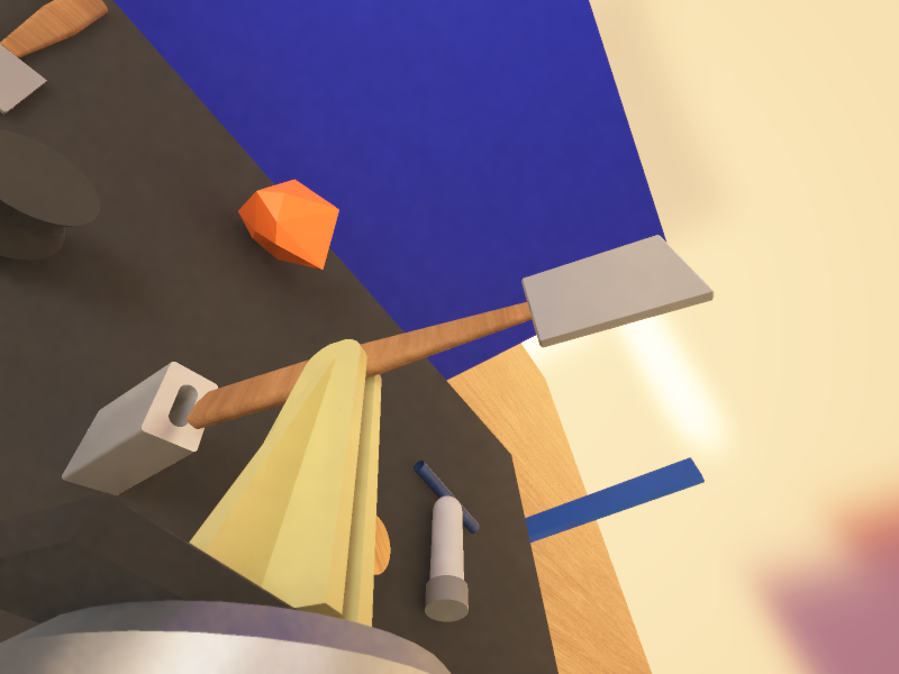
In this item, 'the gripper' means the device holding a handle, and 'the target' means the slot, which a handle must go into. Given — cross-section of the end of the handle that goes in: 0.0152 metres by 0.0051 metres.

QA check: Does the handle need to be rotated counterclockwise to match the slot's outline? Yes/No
Yes
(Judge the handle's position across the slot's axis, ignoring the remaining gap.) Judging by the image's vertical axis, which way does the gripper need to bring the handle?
Up
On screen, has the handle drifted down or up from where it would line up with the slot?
Down
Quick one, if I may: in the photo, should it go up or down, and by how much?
Up, 4.1 mm
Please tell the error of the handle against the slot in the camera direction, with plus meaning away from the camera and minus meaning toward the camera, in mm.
-2.7 mm
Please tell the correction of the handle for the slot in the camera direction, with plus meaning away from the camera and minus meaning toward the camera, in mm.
+2.7 mm
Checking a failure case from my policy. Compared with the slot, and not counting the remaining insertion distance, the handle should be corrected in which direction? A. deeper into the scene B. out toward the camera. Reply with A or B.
A
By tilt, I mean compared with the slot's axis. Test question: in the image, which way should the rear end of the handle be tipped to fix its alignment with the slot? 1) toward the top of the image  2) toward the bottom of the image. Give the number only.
1
